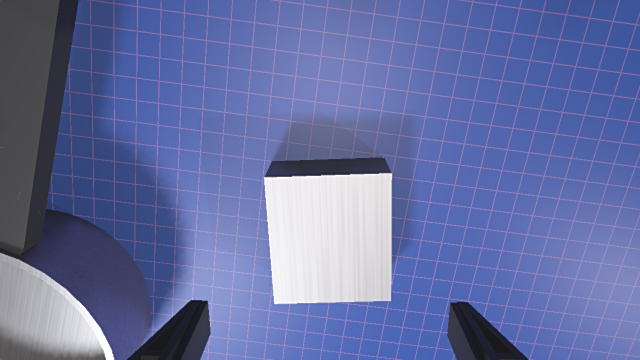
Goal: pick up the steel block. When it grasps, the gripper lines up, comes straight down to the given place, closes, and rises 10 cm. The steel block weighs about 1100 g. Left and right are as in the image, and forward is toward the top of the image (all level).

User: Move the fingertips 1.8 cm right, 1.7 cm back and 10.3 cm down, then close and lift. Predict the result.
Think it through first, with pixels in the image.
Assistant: Open fingertips: [290, 235] and [431, 235]
Their height above the table: 1.8 cm
Way in: a finger hits the steel block at [285, 256].
Answer: A finger hits the steel block on the way in.

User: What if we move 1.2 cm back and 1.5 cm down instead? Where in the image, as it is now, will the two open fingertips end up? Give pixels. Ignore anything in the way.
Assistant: [222, 320] and [435, 321]

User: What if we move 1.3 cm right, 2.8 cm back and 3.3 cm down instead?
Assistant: [265, 329] and [454, 331]

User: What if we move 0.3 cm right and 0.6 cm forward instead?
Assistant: [217, 299] and [459, 301]

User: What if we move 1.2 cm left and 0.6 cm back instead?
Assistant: [173, 332] and [408, 334]

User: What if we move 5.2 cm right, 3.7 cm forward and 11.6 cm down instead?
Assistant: [354, 133] and [498, 133]

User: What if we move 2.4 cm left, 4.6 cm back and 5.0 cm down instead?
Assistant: [190, 339] and [358, 341]

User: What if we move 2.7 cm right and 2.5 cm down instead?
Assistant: [297, 278] and [503, 279]
